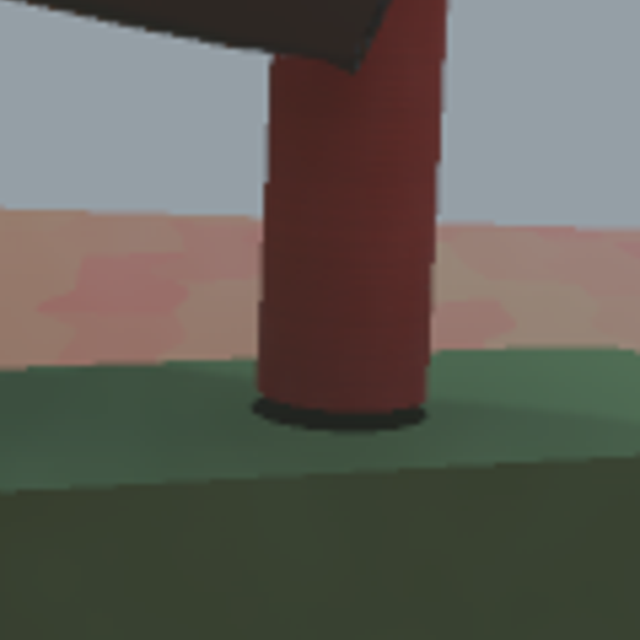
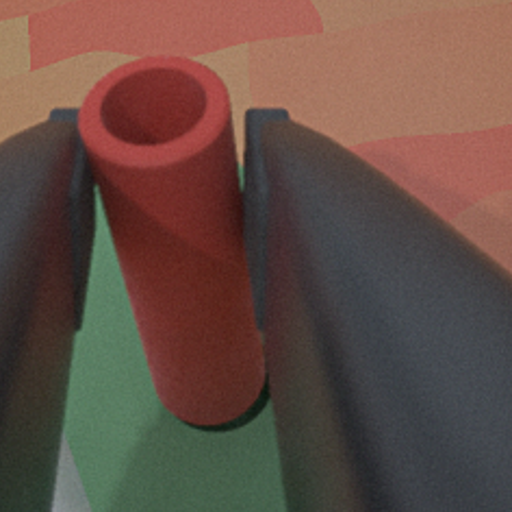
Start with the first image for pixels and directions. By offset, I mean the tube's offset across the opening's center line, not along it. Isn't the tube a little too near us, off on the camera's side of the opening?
No

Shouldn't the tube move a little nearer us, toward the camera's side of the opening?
Yes
